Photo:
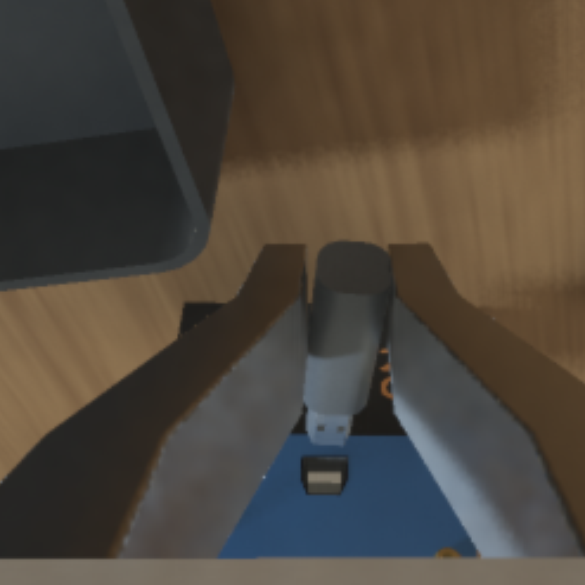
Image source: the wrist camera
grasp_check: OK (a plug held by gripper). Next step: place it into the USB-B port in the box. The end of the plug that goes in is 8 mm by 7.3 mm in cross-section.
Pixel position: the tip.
(328, 428)
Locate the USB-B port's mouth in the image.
(324, 475)
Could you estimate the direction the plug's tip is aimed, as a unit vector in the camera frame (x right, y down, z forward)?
[-0.10, 0.73, 0.68]
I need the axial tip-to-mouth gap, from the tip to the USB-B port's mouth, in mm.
15.0 mm
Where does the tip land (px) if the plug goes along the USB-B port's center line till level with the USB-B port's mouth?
(329, 471)
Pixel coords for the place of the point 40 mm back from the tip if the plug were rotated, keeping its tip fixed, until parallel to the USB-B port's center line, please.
(323, 283)
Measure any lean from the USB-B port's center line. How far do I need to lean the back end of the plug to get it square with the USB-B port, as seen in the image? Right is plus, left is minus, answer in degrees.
-6°
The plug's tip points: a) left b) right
a
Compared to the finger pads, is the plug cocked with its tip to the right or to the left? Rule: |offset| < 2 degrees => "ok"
Left
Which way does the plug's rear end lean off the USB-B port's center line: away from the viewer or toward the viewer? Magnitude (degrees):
Toward, 1 degree
